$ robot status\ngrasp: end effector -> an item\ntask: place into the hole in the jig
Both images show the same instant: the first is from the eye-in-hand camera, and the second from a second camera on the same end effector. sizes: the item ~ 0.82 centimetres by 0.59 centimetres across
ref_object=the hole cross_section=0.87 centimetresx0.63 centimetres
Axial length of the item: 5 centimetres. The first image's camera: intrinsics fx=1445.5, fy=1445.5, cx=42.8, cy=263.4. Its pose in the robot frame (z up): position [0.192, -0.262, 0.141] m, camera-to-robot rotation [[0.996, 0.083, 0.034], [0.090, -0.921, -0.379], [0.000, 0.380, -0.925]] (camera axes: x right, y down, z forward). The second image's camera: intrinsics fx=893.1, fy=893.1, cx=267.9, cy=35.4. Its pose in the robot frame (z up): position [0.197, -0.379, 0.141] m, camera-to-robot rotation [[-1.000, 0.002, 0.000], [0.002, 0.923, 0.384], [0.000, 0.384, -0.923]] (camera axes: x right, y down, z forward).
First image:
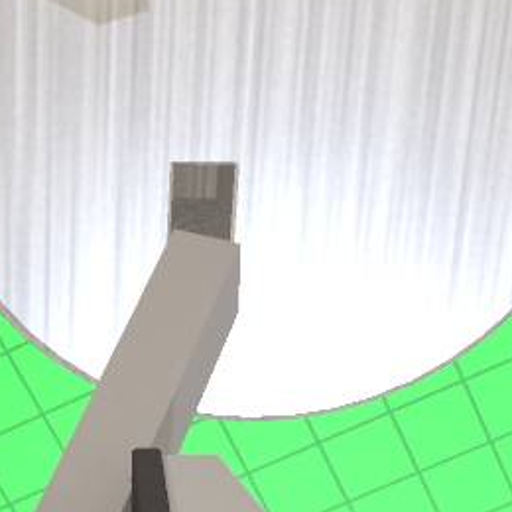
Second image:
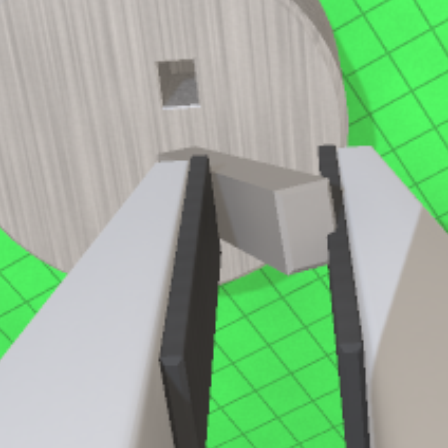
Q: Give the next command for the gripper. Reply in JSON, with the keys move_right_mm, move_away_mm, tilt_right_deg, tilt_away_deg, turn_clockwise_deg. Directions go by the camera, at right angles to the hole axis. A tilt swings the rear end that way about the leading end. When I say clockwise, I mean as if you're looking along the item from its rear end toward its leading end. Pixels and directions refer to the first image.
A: {"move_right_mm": 1.0, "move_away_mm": 3.9, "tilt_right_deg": 28, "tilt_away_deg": -16, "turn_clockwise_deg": 1}
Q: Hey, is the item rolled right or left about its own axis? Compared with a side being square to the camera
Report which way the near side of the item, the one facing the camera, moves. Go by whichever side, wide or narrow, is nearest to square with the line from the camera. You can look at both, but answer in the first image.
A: Left
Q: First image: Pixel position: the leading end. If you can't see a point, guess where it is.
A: [208, 266]
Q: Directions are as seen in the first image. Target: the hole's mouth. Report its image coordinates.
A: [202, 205]
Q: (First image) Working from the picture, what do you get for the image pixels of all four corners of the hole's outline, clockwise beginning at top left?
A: [173, 164], [235, 165], [230, 244], [170, 243]
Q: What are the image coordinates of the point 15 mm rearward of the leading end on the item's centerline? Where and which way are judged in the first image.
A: [151, 392]
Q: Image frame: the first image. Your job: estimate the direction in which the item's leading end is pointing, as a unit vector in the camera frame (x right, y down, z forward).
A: [0.38, -0.67, 0.64]
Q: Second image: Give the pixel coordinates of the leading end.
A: [179, 177]
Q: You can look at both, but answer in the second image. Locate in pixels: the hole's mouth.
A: [177, 84]
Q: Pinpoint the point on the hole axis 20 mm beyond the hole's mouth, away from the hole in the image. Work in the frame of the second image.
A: [165, 141]
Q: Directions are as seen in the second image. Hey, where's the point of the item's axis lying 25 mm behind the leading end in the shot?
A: [230, 196]
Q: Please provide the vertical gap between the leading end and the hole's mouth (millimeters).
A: 25.0
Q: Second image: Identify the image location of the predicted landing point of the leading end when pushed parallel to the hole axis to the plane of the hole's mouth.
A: [192, 101]
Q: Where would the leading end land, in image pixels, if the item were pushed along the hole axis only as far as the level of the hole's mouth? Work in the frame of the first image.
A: [182, 173]
